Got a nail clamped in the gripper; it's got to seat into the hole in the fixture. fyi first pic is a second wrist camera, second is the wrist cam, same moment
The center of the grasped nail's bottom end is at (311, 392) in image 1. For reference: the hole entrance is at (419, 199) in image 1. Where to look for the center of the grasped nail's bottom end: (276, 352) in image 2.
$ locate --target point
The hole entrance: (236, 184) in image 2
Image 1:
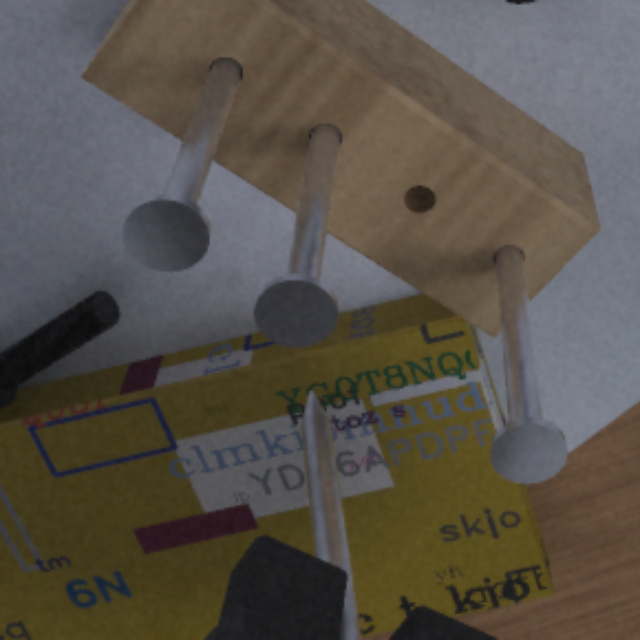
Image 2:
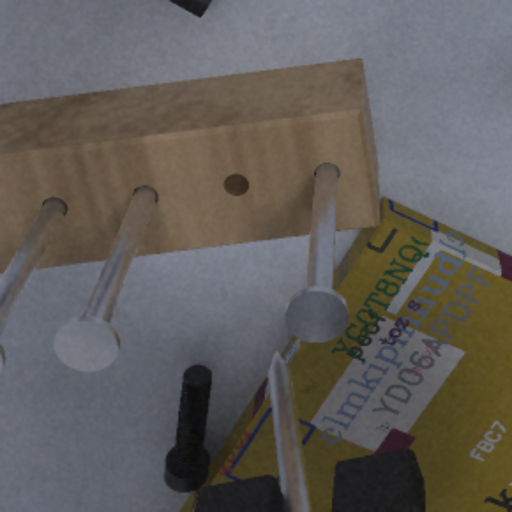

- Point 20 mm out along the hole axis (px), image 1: (418, 295)
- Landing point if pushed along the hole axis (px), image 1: (318, 342)
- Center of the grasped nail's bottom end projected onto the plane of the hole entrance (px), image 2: (281, 312)
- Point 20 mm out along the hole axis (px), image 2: (218, 260)
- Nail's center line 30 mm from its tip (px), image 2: (295, 491)

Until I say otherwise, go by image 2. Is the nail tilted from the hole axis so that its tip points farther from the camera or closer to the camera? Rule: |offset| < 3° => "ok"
Farther

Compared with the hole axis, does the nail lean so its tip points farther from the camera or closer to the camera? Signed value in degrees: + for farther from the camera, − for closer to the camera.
7

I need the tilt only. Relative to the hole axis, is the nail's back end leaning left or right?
Right

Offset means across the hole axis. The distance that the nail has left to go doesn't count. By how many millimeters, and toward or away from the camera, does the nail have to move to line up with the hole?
24.7 mm toward the camera.

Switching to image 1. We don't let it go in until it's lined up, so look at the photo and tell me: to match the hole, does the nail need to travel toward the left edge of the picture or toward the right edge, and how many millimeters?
Toward the right edge, 12.1 mm

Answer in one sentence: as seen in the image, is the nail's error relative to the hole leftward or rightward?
Its error is leftward.

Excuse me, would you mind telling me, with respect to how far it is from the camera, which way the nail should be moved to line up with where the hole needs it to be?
Nearer the camera

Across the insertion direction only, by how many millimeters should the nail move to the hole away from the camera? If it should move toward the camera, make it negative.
-24.3 mm
